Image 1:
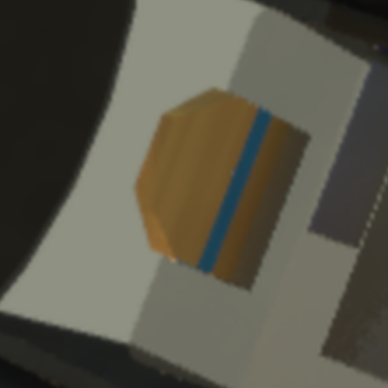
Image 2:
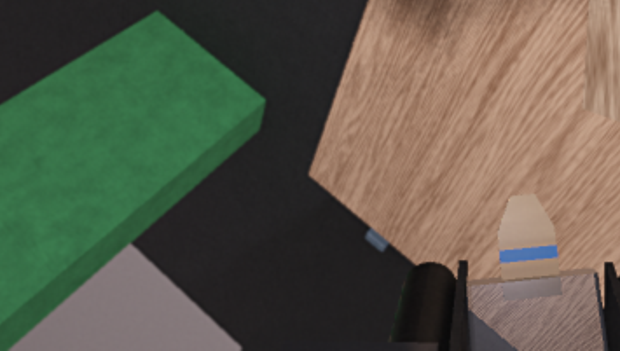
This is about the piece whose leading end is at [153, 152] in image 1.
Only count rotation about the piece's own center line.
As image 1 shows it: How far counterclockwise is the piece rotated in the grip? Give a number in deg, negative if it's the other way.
1

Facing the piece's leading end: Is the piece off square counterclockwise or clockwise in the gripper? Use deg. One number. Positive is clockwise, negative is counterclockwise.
-1

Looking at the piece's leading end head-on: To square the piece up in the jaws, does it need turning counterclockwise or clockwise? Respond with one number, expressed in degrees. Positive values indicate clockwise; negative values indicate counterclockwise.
1
